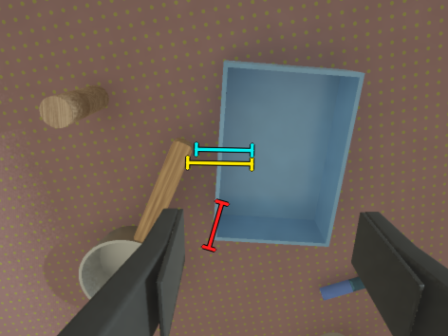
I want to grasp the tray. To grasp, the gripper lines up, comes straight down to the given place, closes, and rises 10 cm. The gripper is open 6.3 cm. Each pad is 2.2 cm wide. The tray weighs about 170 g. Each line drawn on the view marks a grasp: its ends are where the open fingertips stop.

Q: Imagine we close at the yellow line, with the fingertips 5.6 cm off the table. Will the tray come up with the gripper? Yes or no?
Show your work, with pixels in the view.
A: Open fingertips: (187, 162) and (251, 163)
Way in: clear.
Between the pads: nothing. They close 0.3 cm short of it.
Answer: No
